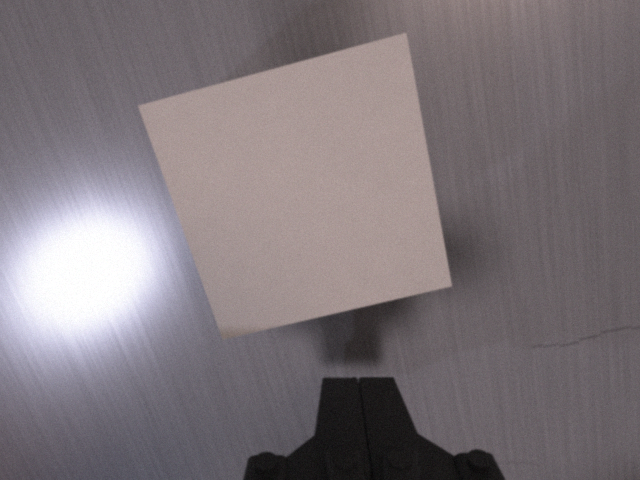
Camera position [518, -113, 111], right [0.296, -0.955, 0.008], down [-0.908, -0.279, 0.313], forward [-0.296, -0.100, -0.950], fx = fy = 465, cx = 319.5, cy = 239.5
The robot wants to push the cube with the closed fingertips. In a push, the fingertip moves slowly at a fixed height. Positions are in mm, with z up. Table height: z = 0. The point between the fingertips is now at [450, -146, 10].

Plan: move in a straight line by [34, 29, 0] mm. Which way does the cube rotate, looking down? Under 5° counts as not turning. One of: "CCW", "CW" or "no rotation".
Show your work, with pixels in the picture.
The push goes from [357, 393] to [285, 242].
In the picture, it goes mostly up.
The center of mass is at [307, 178]. Projected to the push's height, it's at [308, 169].
The push's line passes left of the center of mass.
Pushing up, left of the center of mass, turns it clockwise.
Answer: CW

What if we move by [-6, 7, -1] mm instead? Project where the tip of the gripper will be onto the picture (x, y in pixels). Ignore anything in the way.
[326, 404]
